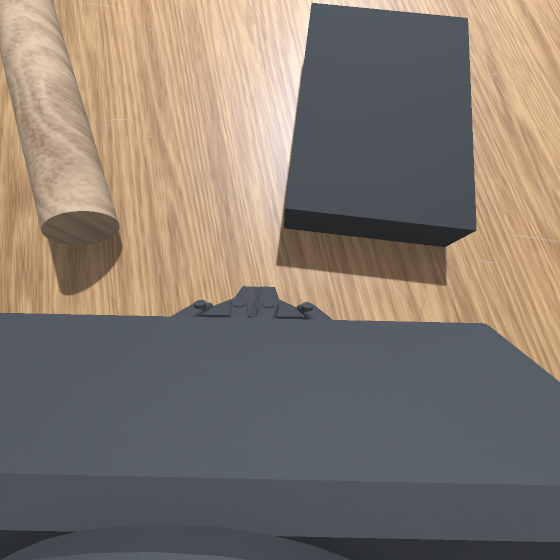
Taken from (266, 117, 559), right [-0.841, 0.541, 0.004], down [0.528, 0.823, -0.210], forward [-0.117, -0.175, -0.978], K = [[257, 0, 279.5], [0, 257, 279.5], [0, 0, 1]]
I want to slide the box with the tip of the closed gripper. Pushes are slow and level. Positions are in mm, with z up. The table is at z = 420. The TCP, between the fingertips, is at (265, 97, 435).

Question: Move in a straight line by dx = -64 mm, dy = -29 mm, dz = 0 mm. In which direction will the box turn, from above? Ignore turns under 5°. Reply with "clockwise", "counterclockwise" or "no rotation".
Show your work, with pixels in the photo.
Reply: The push goes from (259, 299) to (332, 189).
In the photo, it goes mostly up.
The center of mass is at (376, 122). Projected to the push's height, it's at (379, 117).
The push's line passes through the center of mass.
Pushing up, through the center of mass, slides it with almost no turn.
Answer: no rotation
